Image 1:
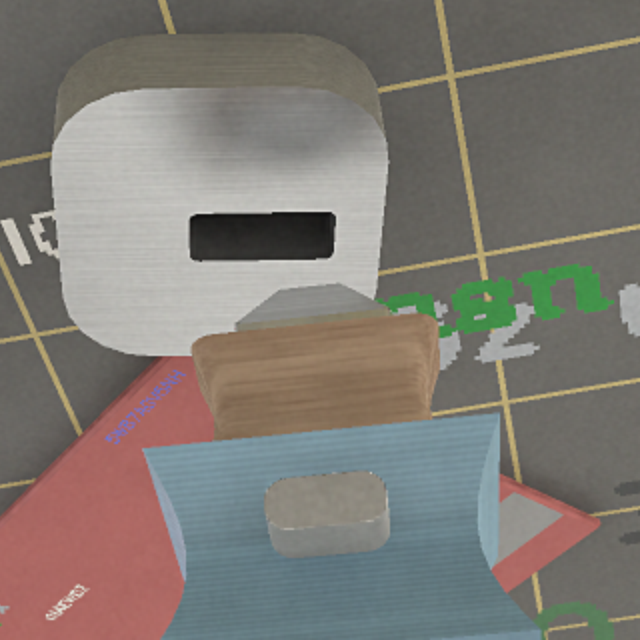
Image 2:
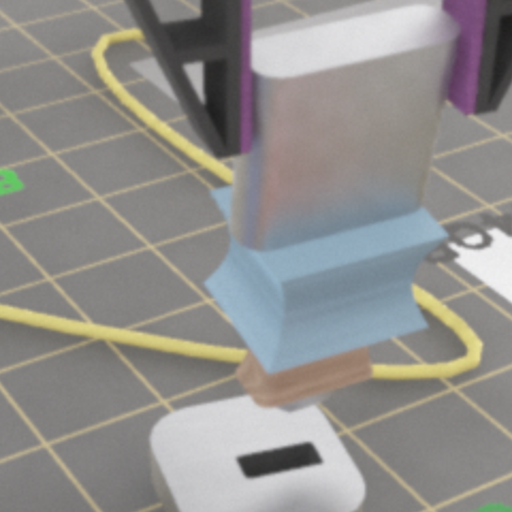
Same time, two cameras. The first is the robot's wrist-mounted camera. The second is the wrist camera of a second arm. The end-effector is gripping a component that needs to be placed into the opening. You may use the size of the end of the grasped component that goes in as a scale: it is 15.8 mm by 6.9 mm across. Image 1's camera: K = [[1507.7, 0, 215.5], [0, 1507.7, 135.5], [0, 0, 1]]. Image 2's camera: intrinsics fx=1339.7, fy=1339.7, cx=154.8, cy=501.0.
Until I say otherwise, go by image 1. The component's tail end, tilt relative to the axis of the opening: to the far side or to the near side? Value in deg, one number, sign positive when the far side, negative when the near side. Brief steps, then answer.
If it were straight, the component would be seen about 46° from end-on
It's seen about 53° from end-on
Its tail end leans 53 - 46 = 7° to the far side, so its tip points to the near side
Final answer: 7

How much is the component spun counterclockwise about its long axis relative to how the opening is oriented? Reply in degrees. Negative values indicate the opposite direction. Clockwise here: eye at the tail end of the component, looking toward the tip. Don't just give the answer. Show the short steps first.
Across its tip, its midline runs from (278, 298) to (342, 291)
Matched to the opening, that would run from (278, 295) to (342, 293)
So it's rolled about 8° counterclockwise
Final answer: 8

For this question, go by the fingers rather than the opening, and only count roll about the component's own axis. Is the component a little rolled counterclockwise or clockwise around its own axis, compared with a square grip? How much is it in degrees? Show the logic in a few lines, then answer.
Across its tip, its midline runs from (278, 298) to (342, 291)
Square in the fingers, that would run from (278, 295) to (342, 293)
So it's rolled about 7° counterclockwise
Final answer: 7° counterclockwise

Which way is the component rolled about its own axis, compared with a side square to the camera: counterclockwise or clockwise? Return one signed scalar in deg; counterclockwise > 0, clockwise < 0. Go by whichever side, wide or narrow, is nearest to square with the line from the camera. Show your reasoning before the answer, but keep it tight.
Across its tip, its midline runs from (278, 298) to (342, 291)
Square to the camera, that would run from (278, 297) to (342, 291)
So it's rolled about 2° counterclockwise
Final answer: 2

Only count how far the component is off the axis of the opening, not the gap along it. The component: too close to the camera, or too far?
Too close

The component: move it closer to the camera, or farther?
Farther

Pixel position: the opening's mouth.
(262, 236)

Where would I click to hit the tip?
(310, 294)

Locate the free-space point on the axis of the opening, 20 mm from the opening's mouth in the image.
(271, 373)

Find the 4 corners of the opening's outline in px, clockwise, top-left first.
(188, 213), (336, 211), (333, 259), (189, 261)

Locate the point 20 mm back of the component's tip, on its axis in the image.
(326, 462)

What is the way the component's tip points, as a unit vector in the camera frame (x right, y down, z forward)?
[-0.03, -0.73, 0.69]

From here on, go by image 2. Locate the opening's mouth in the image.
(279, 460)

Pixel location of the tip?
(300, 403)

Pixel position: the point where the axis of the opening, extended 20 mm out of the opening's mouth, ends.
(284, 377)

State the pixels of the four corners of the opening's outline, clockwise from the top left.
(233, 456), (311, 440), (325, 463), (246, 480)

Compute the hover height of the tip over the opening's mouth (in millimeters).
11.2

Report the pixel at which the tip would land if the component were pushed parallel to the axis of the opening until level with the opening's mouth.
(297, 448)

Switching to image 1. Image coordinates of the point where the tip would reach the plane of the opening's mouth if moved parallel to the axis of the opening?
(303, 221)
